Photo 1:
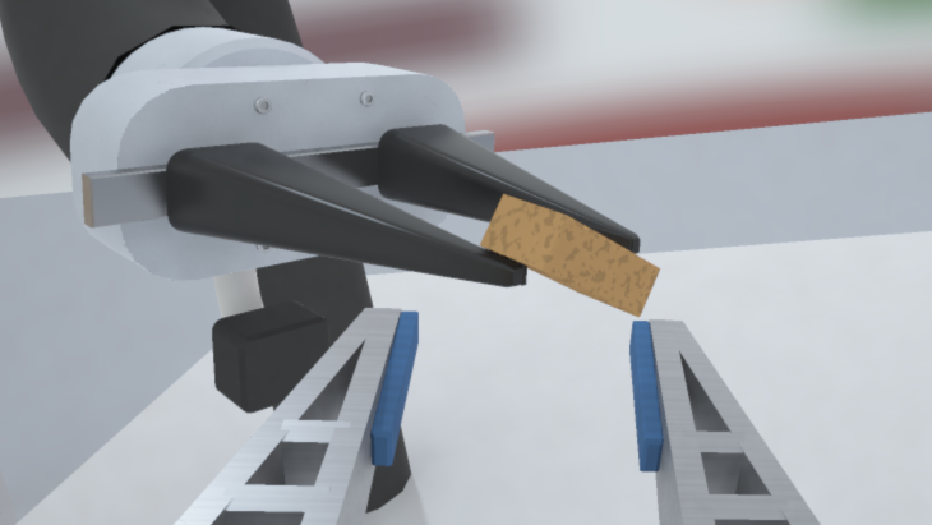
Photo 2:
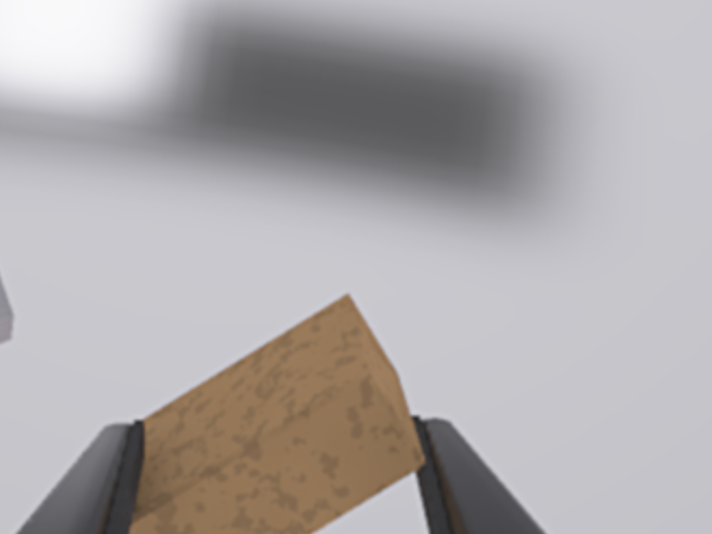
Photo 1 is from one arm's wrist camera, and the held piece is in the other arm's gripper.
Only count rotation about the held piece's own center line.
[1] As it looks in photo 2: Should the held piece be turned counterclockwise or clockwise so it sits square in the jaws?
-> Clockwise
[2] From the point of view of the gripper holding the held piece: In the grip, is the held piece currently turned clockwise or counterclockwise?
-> Counterclockwise
